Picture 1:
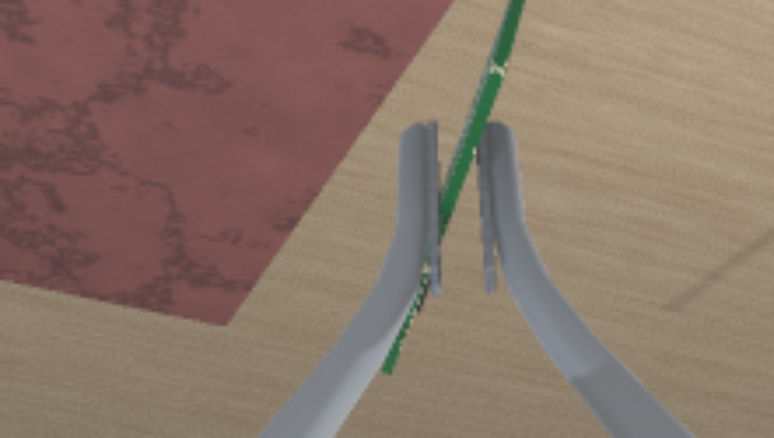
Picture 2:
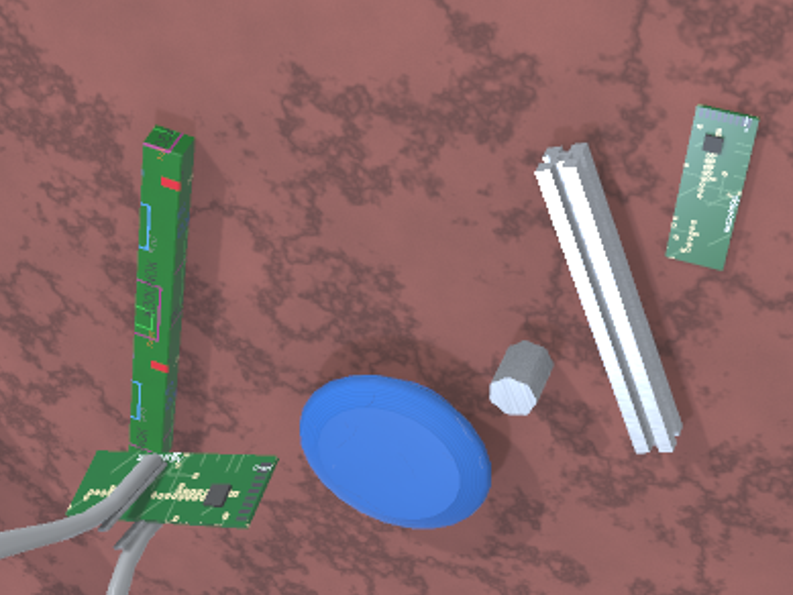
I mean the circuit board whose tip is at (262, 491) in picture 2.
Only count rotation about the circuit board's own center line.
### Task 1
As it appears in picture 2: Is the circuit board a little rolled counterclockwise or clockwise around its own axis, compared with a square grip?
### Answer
Counterclockwise
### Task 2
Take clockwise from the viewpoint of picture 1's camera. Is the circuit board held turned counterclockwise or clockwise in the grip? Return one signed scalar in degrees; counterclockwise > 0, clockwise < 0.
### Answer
-15
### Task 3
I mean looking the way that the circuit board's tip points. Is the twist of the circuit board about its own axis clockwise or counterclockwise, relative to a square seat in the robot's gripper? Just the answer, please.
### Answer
Clockwise
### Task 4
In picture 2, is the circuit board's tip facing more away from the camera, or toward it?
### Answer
Toward
